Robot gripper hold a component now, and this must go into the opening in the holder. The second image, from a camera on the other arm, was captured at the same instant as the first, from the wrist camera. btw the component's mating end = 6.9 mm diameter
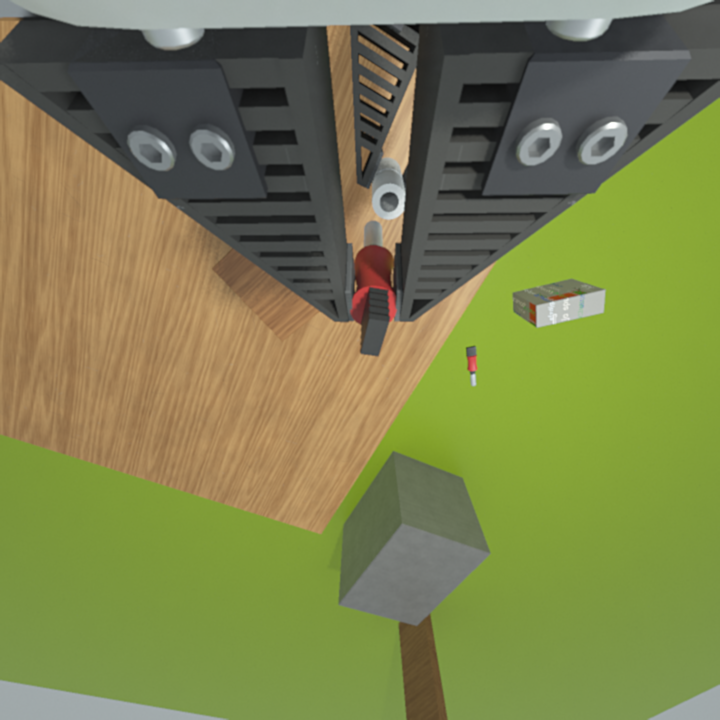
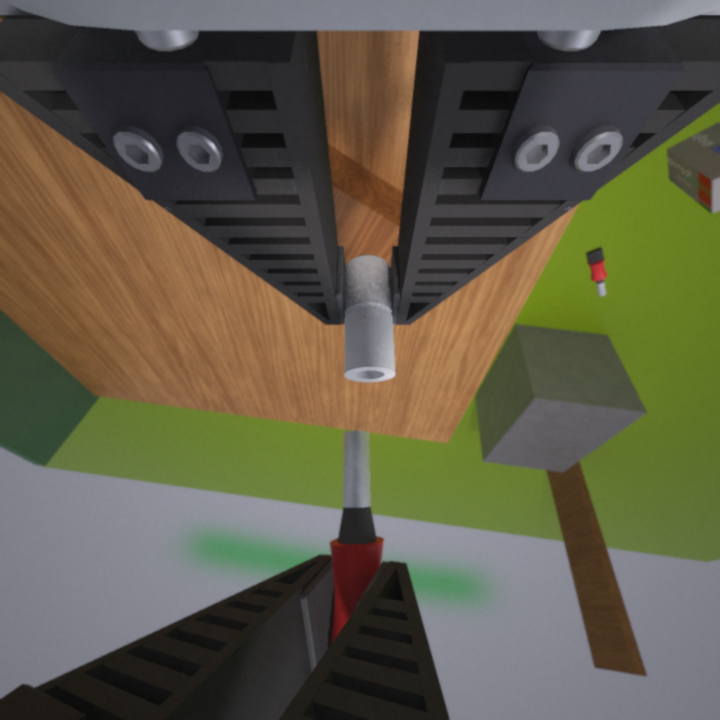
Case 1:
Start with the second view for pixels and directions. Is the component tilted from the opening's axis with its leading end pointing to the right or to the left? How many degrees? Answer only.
0 degrees
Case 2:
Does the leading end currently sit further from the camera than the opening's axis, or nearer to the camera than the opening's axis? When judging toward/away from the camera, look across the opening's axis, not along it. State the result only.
further
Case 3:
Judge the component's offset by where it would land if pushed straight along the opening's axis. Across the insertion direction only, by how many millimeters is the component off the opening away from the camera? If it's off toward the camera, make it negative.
+7 mm
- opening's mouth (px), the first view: [389, 202]
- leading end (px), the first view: [373, 229]
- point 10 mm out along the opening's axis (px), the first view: [390, 212]
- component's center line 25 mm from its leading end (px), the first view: [373, 263]
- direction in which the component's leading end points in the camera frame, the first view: [0.01, -0.74, 0.67]
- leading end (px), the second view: [356, 432]
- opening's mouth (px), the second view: [369, 375]
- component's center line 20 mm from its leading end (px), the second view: [357, 512]
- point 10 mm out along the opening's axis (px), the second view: [370, 411]
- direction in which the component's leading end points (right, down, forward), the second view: [-0.02, -0.94, 0.33]
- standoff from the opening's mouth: 14 mm
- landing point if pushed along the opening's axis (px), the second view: [355, 382]
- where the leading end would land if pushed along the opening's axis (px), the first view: [373, 213]
